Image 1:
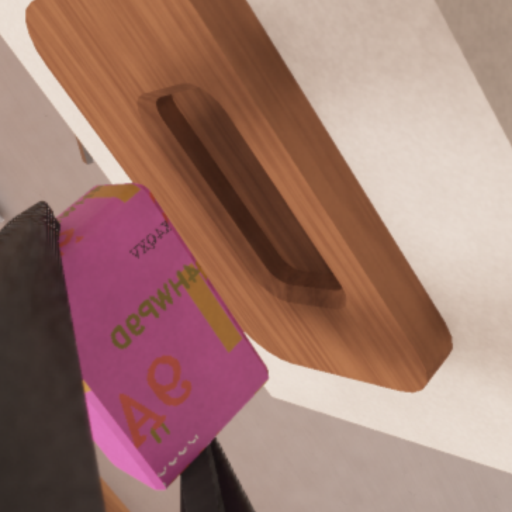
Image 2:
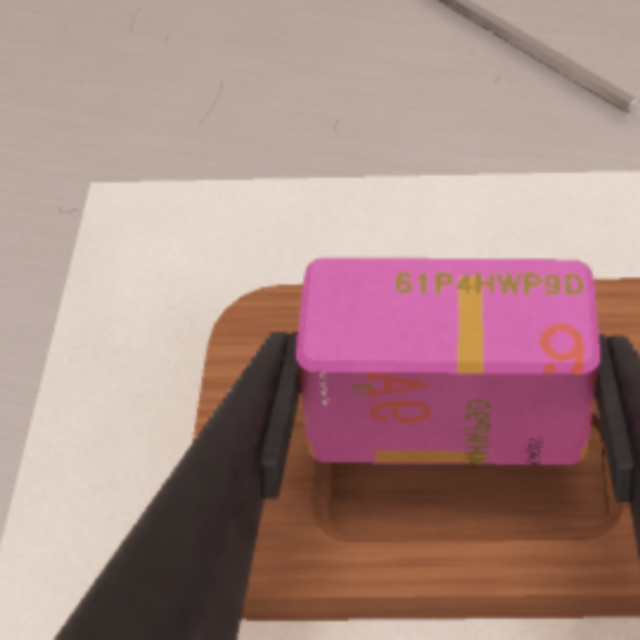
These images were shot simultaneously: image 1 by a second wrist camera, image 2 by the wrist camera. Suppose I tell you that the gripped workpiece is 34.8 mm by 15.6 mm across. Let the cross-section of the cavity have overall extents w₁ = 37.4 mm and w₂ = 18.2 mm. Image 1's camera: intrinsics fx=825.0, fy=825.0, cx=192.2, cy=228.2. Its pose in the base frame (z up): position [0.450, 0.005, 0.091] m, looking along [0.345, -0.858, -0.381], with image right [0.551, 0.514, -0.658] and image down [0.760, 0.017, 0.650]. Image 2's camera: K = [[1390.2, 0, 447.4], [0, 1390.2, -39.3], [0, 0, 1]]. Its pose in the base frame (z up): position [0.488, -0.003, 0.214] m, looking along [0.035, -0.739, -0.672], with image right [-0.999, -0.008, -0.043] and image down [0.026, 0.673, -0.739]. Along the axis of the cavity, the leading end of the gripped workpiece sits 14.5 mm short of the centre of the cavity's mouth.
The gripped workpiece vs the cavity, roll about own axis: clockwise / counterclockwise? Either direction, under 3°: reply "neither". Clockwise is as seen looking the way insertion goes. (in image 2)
neither

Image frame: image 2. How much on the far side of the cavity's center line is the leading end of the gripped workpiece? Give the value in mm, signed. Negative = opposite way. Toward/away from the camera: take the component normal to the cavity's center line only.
-0.5

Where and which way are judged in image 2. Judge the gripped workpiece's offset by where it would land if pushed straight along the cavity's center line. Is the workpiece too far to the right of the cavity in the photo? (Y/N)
N

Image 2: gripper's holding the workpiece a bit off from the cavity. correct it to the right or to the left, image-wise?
to the right

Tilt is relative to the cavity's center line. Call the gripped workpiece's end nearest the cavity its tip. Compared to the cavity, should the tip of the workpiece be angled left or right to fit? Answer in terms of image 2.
Right.

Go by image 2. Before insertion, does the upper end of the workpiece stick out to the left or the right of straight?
right

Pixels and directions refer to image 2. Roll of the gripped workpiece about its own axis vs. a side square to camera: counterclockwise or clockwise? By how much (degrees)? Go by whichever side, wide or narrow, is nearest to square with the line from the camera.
0°
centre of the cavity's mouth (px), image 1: (240, 203)
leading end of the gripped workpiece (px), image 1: (185, 279)
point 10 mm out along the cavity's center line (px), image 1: (196, 248)
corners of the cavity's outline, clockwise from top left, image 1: (139, 107), (203, 92), (343, 301), (269, 291)
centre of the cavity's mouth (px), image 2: (466, 460)
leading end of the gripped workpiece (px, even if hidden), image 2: (447, 409)
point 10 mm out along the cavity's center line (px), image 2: (464, 422)
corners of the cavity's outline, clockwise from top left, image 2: (333, 401), (600, 397), (611, 524), (324, 528)
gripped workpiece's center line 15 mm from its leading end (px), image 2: (448, 344)
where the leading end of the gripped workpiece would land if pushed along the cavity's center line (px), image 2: (452, 465)
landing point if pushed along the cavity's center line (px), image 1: (250, 213)
